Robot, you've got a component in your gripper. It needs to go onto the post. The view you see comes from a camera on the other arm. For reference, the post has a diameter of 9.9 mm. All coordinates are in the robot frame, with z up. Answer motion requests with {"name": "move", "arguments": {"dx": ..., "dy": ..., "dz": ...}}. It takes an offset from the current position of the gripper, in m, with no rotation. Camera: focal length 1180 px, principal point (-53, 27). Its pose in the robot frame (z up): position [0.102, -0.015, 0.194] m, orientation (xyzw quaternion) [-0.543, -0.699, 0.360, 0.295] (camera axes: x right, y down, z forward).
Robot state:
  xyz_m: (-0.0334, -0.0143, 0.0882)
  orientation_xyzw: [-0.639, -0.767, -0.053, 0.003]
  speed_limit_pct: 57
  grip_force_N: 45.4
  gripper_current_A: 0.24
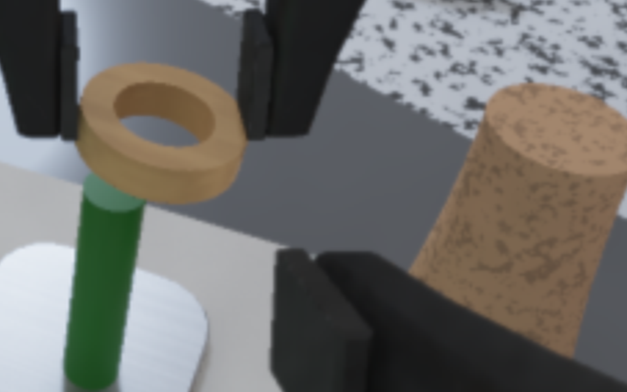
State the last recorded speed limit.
57%
